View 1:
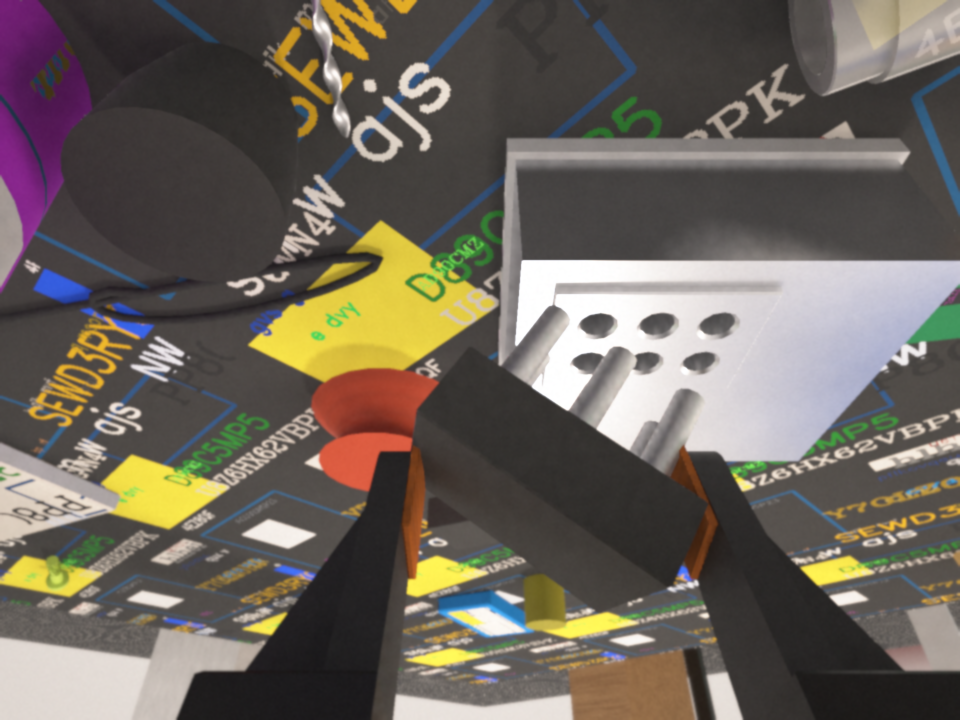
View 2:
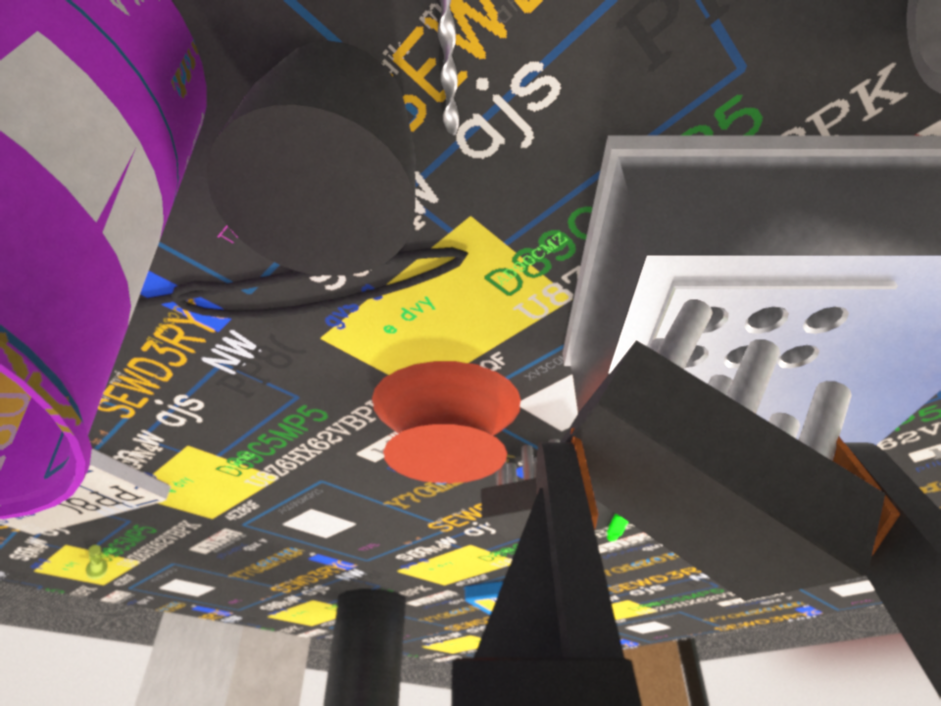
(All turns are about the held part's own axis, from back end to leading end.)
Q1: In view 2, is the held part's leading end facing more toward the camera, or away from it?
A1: away
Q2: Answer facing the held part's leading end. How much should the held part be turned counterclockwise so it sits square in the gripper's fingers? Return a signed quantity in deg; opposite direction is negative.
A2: -11
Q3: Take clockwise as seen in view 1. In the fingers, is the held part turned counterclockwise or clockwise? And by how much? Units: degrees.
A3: clockwise, 11°
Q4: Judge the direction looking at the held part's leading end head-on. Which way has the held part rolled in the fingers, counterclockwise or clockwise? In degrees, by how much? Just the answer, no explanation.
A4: counterclockwise, 11°
